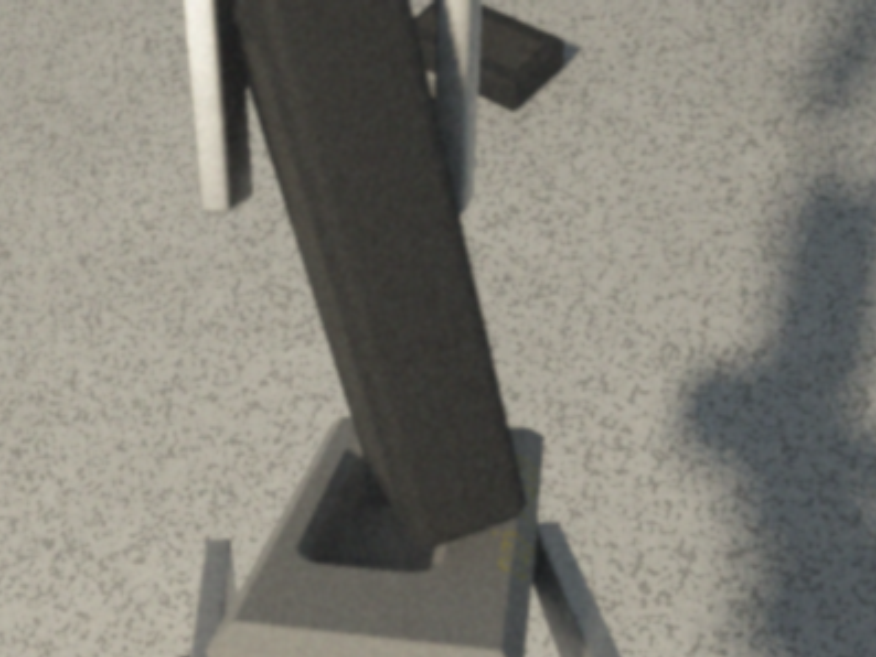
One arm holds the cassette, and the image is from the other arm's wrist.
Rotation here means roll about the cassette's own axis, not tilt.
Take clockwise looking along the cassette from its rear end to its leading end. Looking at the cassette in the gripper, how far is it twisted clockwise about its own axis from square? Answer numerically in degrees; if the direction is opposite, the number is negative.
-25
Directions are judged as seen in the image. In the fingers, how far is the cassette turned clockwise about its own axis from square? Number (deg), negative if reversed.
-25
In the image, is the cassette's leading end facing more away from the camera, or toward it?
away
